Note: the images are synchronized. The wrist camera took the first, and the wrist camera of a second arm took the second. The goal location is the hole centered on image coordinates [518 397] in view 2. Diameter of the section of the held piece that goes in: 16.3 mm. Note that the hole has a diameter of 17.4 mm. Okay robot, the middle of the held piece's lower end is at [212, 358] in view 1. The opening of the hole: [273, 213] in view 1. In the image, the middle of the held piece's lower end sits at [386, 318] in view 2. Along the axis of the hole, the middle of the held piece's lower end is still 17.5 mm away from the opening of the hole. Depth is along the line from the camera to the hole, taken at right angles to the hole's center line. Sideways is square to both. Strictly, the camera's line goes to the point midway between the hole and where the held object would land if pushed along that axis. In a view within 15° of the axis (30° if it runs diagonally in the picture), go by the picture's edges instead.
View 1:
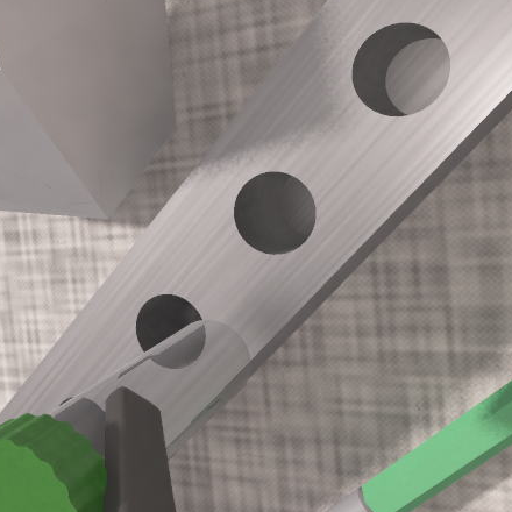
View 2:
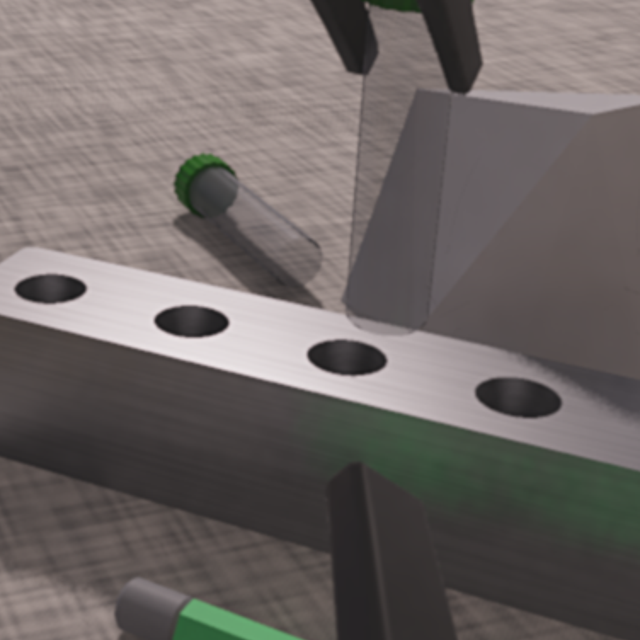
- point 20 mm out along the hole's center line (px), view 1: [240, 222]
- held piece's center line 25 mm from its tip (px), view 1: [163, 396]
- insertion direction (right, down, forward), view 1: [0.54, -0.12, 0.83]
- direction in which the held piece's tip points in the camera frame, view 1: [0.51, -0.15, 0.85]
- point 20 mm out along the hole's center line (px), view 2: [531, 308]
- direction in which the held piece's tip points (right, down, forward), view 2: [0.01, 0.88, 0.47]
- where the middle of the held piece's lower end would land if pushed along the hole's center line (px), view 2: [378, 395]
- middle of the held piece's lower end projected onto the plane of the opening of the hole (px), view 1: [242, 339]
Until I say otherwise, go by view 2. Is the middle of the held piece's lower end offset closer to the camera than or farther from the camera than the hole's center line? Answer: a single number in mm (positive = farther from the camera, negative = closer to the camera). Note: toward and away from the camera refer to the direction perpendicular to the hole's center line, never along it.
-7.4
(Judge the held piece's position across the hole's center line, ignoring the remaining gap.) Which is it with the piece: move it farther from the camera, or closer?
Move it farther from the camera, 7.4 mm.
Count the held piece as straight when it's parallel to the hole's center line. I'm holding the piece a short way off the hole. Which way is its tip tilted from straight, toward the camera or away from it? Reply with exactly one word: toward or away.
away
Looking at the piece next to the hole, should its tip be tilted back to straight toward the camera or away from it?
Its tip should be tilted back toward the camera.
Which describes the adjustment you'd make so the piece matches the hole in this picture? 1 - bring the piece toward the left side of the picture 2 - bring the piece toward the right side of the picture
2
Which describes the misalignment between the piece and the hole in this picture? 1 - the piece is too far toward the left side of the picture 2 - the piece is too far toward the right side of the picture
1
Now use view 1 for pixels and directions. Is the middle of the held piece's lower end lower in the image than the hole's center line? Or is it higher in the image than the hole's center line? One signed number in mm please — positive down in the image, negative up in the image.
21.4
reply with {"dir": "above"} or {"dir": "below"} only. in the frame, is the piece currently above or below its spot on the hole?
{"dir": "below"}
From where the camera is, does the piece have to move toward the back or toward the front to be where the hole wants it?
front
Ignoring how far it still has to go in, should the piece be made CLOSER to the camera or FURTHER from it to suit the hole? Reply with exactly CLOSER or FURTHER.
CLOSER
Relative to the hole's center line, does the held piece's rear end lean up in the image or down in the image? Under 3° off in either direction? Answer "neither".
neither
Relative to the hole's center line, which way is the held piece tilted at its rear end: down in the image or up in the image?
down
